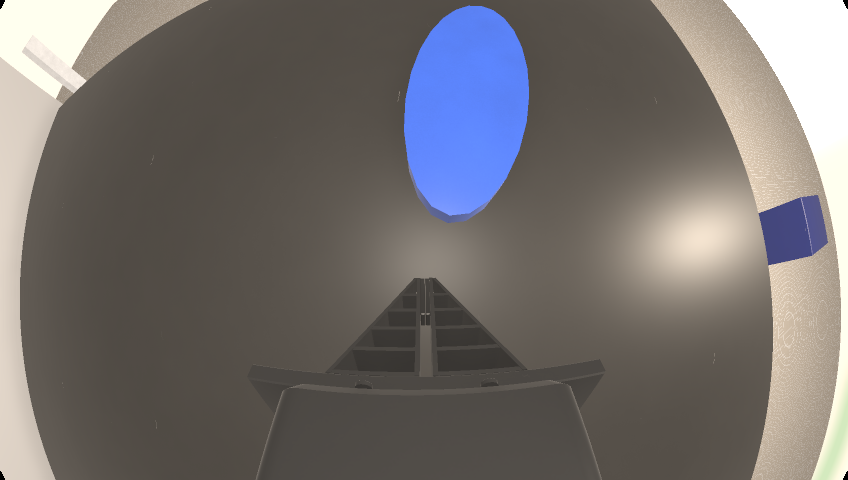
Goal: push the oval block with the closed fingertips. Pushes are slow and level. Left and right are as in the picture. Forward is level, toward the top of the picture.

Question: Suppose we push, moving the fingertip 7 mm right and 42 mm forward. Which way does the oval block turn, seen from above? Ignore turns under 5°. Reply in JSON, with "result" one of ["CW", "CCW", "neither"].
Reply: {"result": "neither"}

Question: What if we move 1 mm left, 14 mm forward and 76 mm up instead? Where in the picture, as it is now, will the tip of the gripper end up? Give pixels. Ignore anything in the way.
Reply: [418, 197]

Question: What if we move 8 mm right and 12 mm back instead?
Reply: [442, 309]

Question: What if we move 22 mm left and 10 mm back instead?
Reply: [375, 306]

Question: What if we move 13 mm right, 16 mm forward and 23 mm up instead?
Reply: [458, 238]
